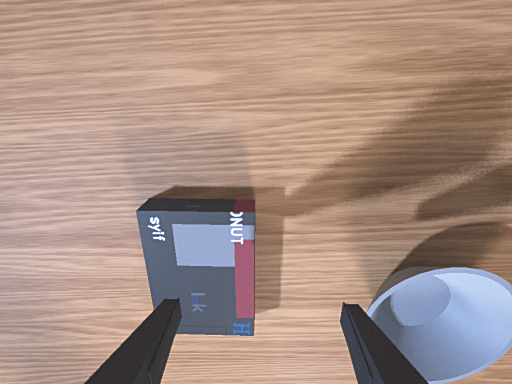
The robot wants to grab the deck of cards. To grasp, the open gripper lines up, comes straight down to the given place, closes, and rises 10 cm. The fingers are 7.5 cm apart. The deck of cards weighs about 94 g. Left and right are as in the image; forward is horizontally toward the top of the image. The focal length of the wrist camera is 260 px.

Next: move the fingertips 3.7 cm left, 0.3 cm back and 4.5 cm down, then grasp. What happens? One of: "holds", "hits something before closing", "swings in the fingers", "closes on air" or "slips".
holds

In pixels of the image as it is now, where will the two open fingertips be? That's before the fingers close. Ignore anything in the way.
[144, 254] and [261, 257]

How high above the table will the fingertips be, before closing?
1.1 cm
